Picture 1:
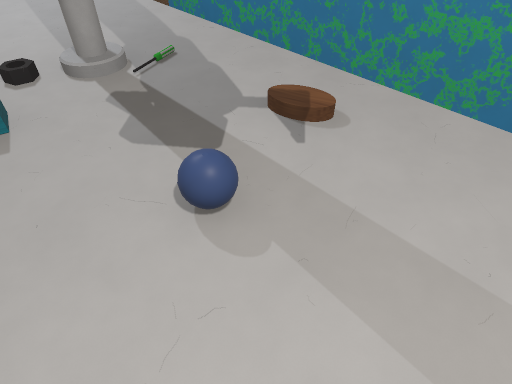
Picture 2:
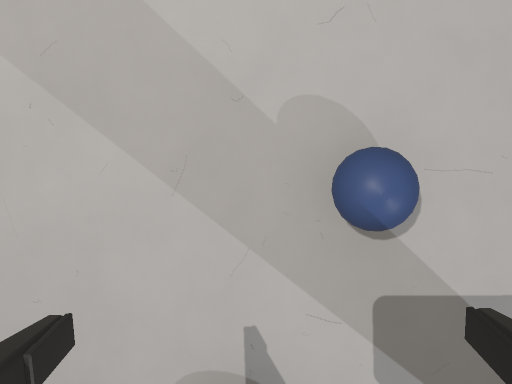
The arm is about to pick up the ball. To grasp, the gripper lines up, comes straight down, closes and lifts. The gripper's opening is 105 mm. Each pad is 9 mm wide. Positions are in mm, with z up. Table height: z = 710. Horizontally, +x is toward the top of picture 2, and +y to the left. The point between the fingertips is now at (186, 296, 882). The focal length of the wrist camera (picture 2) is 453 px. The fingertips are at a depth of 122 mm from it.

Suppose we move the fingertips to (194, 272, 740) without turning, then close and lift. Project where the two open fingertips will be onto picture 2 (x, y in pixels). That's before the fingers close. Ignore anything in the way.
(216, 204) and (399, 200)

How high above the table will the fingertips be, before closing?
30 mm

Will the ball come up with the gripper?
No.

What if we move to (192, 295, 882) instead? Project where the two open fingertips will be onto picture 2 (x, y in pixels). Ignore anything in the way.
(75, 307) and (468, 301)

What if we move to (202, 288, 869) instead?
(115, 255) and (475, 248)
